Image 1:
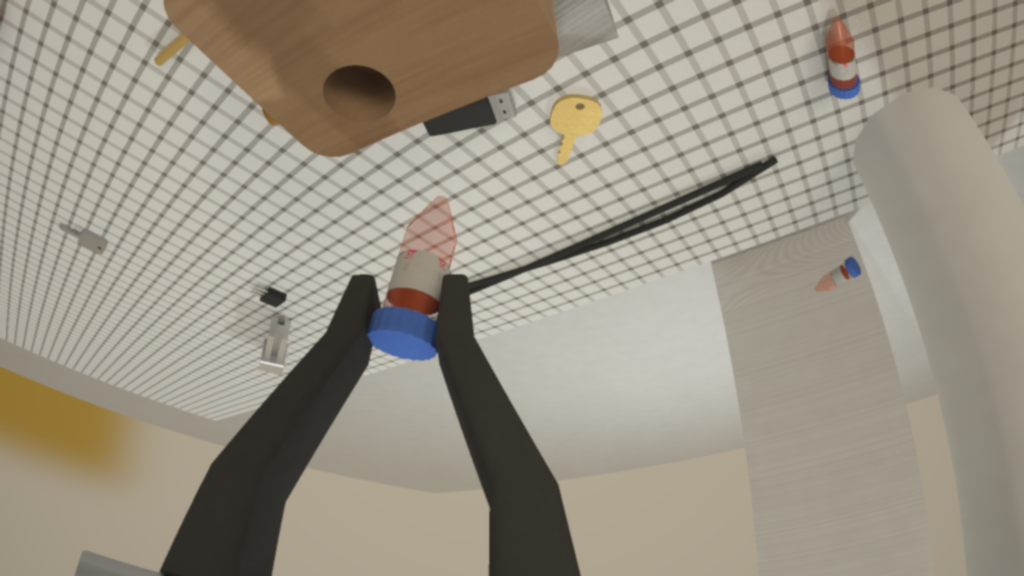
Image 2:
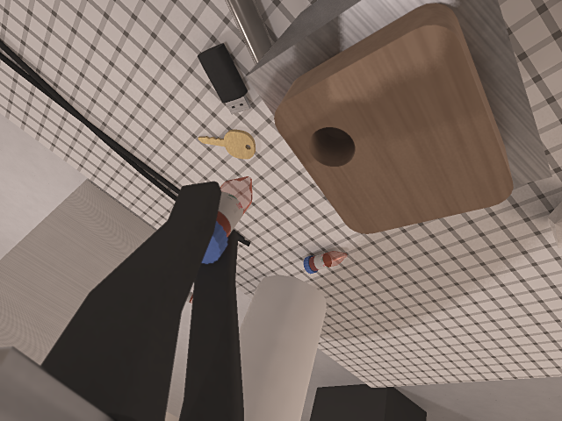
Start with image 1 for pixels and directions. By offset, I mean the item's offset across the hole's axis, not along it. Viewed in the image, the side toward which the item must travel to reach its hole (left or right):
Left
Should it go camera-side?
Yes.
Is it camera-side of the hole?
No.
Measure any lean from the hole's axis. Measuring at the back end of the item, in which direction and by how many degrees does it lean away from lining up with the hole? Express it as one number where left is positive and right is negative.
+9°
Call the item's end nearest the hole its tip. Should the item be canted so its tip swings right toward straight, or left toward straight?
Left
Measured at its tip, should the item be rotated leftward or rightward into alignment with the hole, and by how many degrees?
Leftward, 9°
